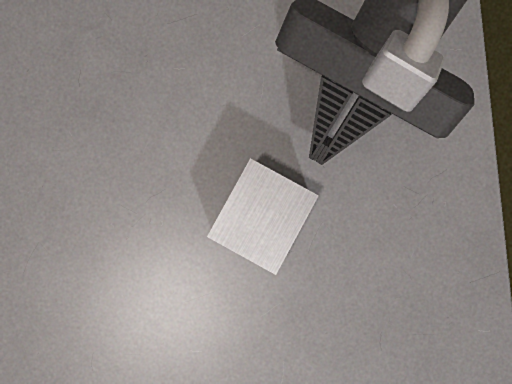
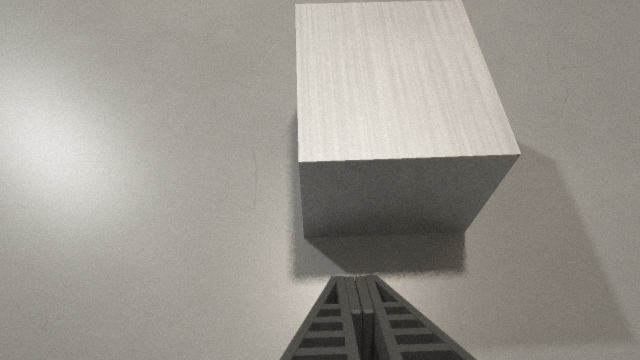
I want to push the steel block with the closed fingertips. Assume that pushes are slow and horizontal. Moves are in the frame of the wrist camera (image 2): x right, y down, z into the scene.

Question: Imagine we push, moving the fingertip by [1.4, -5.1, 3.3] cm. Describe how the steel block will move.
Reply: It slides along with almost no turn.

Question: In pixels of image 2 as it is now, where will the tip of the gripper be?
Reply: [387, 116]

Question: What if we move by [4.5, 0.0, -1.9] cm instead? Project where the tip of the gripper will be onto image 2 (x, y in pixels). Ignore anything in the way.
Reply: [585, 330]

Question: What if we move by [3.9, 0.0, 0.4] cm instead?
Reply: [504, 297]

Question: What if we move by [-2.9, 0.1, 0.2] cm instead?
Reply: [238, 303]
